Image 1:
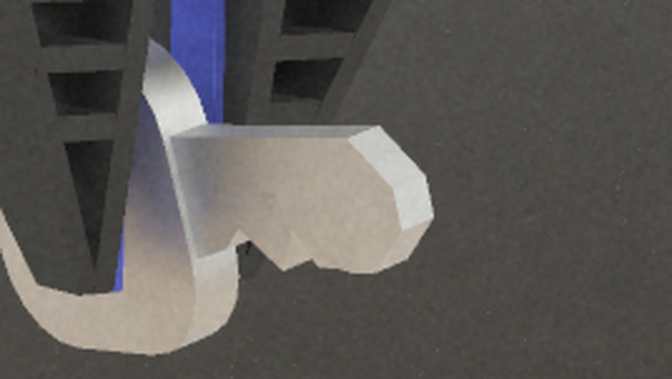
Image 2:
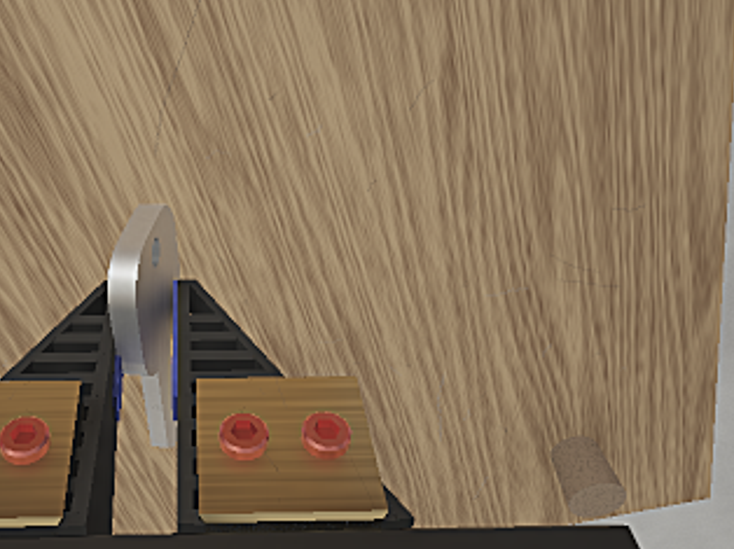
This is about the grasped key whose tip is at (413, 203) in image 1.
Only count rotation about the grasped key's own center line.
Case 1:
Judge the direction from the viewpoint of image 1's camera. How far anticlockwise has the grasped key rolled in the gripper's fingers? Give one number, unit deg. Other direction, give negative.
13

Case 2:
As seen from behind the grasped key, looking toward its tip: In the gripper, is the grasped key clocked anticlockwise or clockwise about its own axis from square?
clockwise

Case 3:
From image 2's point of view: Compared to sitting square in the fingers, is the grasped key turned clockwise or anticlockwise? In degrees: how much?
clockwise, 13°
